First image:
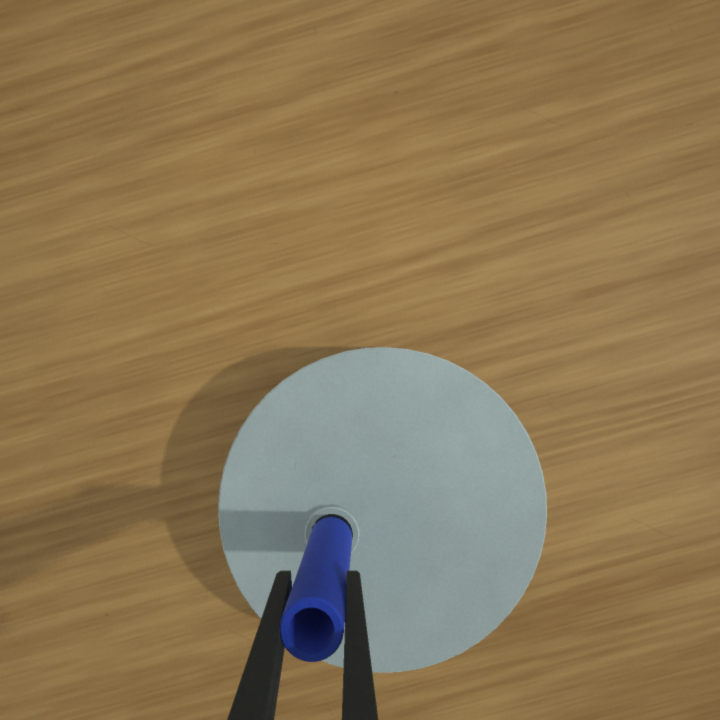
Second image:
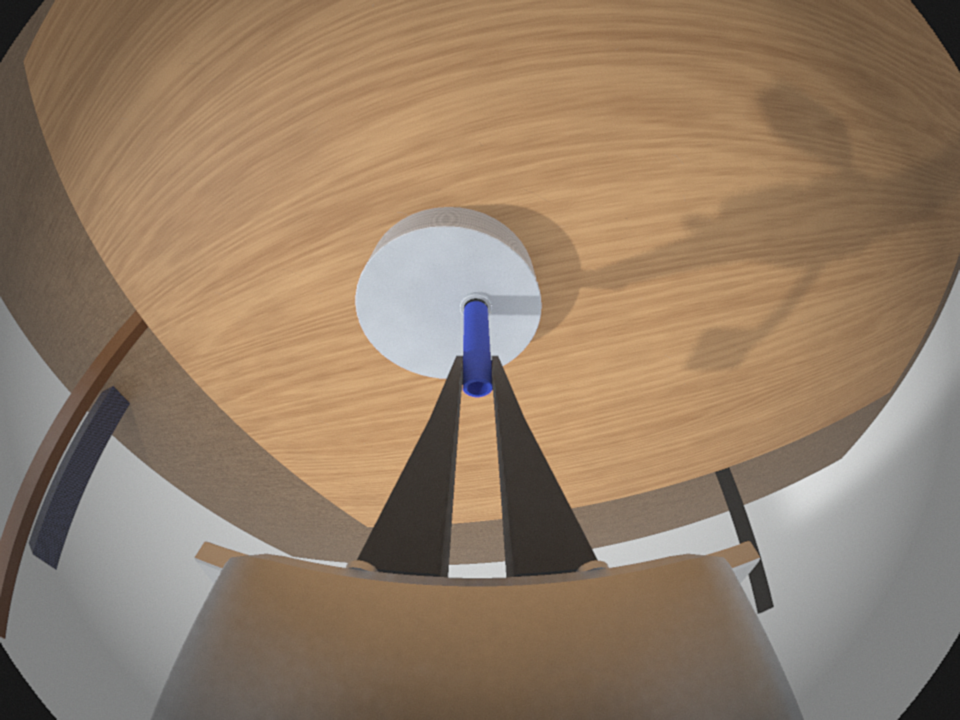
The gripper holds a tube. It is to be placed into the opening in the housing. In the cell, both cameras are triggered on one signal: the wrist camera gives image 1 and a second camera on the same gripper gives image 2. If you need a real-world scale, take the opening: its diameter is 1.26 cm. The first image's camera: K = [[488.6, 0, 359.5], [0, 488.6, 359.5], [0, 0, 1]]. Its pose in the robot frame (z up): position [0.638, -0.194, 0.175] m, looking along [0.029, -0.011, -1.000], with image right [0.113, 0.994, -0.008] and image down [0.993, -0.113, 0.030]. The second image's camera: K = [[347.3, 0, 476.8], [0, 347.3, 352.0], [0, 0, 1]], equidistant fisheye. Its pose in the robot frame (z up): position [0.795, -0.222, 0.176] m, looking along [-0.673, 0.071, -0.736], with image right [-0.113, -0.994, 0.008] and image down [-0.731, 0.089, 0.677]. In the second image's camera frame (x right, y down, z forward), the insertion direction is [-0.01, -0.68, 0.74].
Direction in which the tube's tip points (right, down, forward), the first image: [0.02, 0.01, 1.00]
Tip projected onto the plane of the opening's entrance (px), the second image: (475, 308)
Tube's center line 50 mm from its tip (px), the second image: (477, 388)
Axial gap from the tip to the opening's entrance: 2.6 mm
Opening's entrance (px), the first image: (331, 534)
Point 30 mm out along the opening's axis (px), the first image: (323, 583)
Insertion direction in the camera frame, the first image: [0.01, -0.03, 1.00]
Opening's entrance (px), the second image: (475, 308)
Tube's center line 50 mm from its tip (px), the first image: (311, 630)
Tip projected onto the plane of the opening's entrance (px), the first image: (331, 534)
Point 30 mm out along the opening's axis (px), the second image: (476, 347)
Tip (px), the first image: (331, 538)
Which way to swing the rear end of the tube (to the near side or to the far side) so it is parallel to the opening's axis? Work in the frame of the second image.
Near side
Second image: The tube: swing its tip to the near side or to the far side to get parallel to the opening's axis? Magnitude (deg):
Far side, 2.5 degrees
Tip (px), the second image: (475, 311)
